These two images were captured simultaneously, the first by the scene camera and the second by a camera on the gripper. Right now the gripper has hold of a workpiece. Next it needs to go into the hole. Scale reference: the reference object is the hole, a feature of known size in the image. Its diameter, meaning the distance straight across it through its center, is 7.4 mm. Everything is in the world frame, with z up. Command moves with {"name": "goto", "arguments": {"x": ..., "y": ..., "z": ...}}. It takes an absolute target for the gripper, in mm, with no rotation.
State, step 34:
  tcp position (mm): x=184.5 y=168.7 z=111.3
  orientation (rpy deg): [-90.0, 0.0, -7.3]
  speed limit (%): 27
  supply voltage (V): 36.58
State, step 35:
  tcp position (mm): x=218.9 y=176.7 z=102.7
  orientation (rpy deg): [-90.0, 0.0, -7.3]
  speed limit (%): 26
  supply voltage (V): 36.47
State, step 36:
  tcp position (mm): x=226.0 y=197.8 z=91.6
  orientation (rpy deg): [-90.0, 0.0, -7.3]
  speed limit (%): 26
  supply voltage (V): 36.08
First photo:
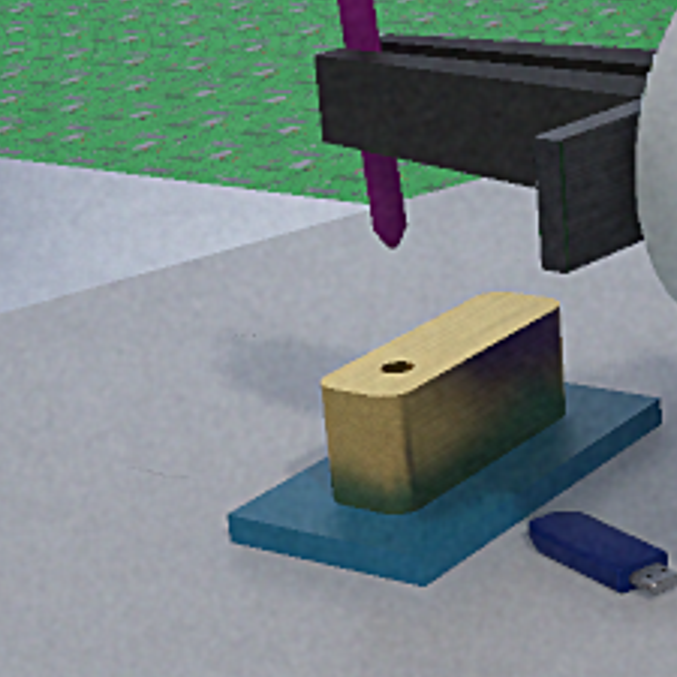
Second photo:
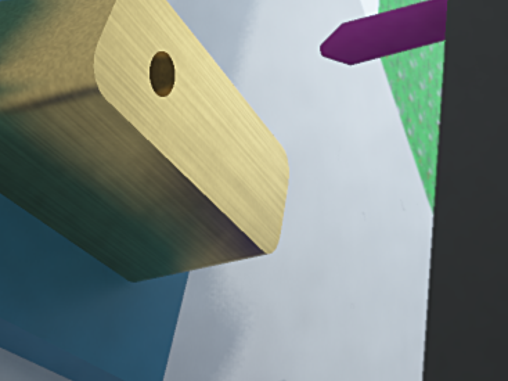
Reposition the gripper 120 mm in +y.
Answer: {"name": "goto", "arguments": {"x": 226.0, "y": 317.8, "z": 91.6}}

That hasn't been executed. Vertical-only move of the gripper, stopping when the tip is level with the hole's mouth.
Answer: {"name": "goto", "arguments": {"x": 226.0, "y": 197.8, "z": 65.8}}

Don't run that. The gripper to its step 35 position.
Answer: {"name": "goto", "arguments": {"x": 218.9, "y": 176.7, "z": 102.7}}
